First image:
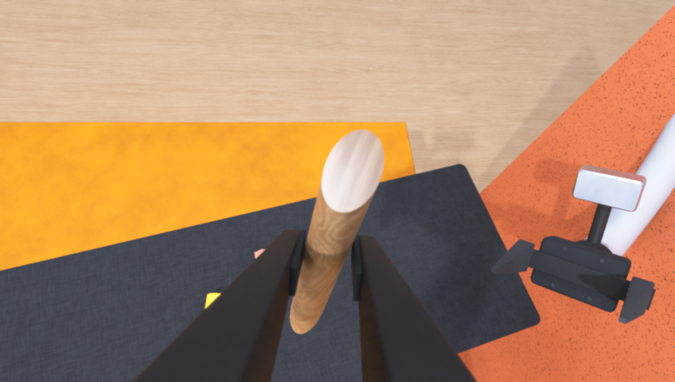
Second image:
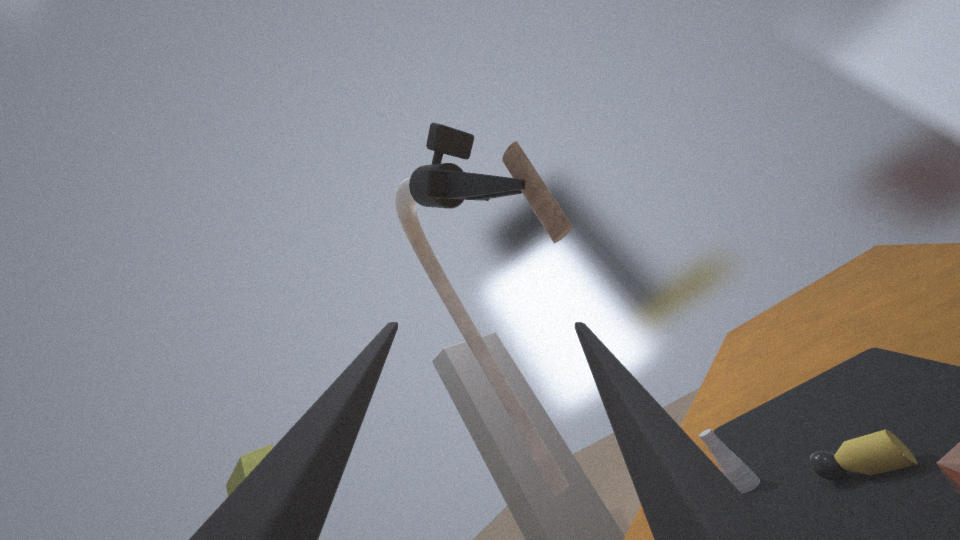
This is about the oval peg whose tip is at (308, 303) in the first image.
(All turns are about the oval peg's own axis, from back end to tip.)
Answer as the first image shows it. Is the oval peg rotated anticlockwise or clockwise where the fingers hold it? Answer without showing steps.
Clockwise
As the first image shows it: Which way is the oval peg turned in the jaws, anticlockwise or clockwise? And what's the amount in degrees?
15 degrees clockwise
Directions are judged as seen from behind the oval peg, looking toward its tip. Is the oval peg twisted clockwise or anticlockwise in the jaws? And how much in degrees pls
15 degrees clockwise
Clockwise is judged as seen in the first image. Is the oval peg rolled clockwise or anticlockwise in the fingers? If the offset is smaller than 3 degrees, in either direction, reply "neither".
Clockwise
